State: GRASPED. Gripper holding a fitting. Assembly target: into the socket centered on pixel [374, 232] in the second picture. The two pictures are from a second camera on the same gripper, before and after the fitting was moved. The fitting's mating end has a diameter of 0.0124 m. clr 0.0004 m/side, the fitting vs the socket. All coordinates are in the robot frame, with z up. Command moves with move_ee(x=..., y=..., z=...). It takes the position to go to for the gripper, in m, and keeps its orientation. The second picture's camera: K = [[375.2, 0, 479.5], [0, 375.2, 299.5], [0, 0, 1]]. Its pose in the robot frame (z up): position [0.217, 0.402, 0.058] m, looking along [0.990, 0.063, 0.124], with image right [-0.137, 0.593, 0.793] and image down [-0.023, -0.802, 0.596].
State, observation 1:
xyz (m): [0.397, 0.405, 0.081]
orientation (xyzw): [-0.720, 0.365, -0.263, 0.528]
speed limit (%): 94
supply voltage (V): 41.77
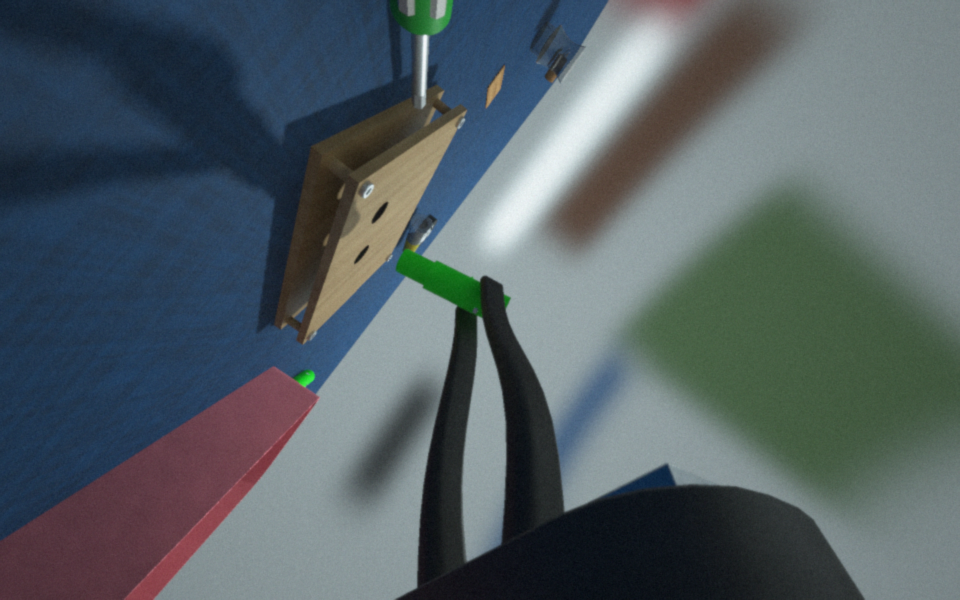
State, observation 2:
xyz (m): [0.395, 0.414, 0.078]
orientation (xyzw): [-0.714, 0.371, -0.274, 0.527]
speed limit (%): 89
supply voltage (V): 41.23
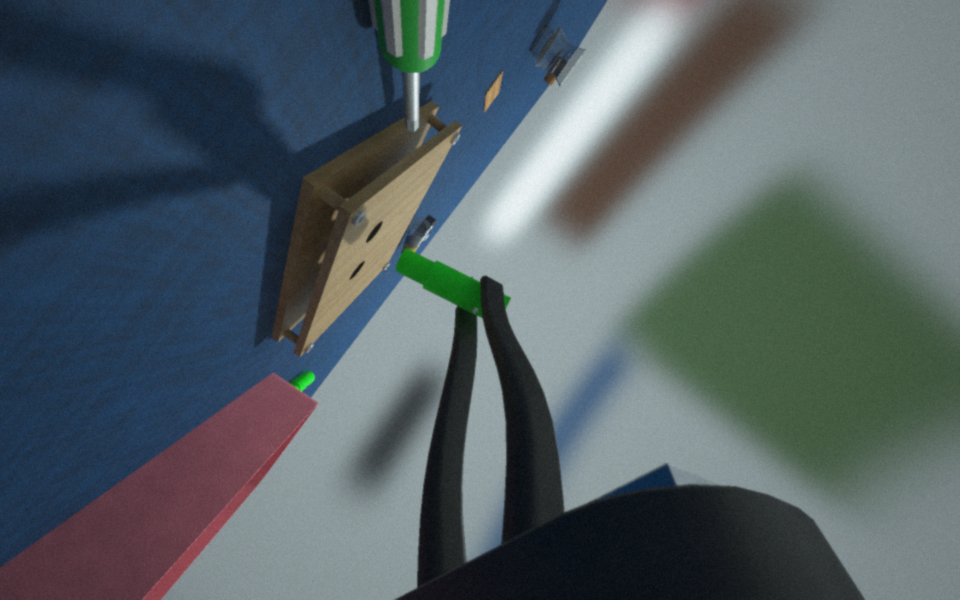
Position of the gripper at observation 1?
[0.397, 0.405, 0.081]

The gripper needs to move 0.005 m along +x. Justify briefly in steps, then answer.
Now at [0.395, 0.414, 0.078]
Move by [0.005, 0.000, 0.000]
x: 0.395 + 0.005 = 0.400
y: 0.414 + 0.000 = 0.414
z: 0.078 + 0.000 = 0.078
Answer: move_ee(x=0.400, y=0.414, z=0.078)
